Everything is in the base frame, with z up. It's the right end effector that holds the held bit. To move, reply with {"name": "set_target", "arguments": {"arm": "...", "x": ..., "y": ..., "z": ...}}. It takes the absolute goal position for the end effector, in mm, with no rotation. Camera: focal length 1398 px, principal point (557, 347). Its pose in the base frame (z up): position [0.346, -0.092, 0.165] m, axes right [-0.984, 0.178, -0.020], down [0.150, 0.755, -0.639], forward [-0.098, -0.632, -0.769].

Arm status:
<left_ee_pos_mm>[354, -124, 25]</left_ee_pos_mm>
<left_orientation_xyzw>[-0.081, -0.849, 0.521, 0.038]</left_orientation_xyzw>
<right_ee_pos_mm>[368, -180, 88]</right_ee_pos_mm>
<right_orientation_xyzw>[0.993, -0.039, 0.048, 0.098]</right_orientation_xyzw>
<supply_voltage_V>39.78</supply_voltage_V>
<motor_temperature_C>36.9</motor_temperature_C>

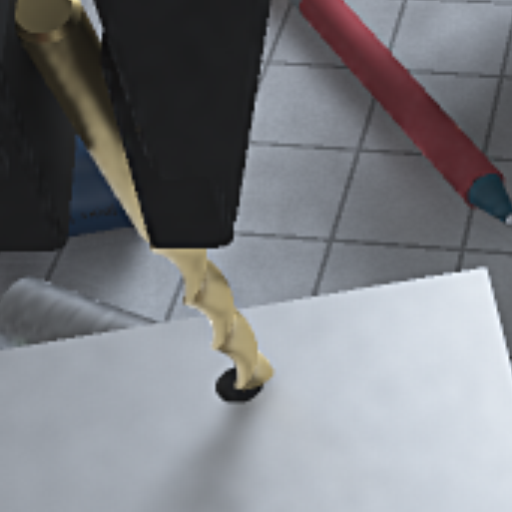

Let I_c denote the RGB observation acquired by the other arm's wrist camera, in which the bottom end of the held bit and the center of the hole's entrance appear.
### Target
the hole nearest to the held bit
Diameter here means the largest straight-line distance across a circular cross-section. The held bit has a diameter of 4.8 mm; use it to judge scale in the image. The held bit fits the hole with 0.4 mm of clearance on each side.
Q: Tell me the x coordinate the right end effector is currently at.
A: 368 mm
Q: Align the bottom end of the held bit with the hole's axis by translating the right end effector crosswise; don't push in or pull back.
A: {"name": "set_target", "arguments": {"arm": "right", "x": 370, "y": -180, "z": 88}}
